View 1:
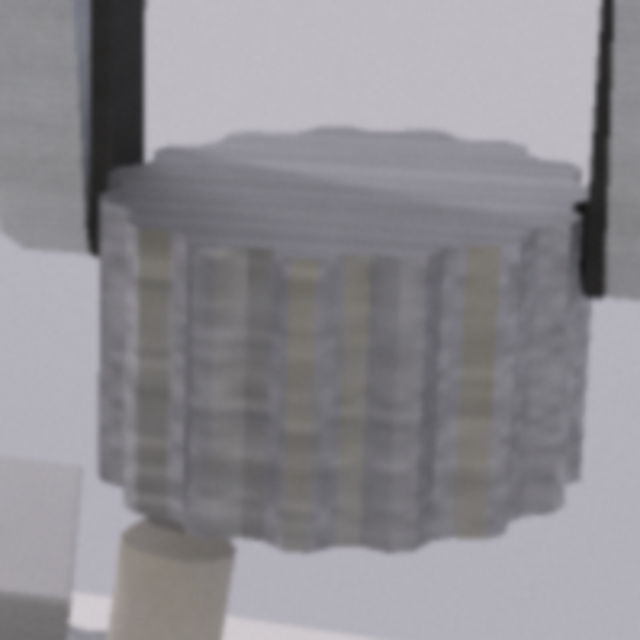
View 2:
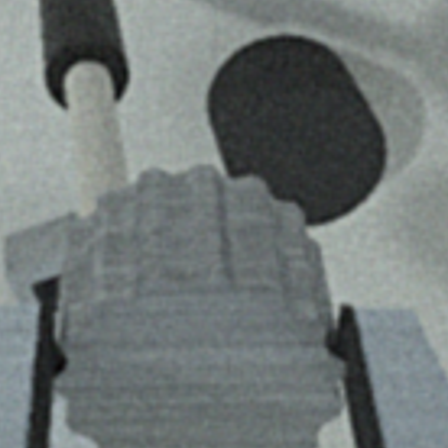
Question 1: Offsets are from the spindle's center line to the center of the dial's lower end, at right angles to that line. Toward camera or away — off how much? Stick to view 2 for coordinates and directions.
3.2 mm toward the camera.
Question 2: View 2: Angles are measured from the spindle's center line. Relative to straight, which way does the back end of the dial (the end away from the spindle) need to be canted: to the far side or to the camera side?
Camera side
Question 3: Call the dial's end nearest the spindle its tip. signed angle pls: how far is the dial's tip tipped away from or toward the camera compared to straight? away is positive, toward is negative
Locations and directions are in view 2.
-4°
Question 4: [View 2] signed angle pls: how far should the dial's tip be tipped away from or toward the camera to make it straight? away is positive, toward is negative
+4°
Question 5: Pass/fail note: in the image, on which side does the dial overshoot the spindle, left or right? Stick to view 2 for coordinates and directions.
Right
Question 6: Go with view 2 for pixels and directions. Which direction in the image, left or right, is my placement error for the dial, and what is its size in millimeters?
Right, 8.7 mm
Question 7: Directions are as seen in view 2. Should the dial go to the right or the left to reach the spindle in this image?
The left
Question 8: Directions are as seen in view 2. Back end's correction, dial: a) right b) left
a
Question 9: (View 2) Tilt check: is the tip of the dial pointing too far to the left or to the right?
right
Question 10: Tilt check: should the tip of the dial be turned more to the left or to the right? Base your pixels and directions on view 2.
left
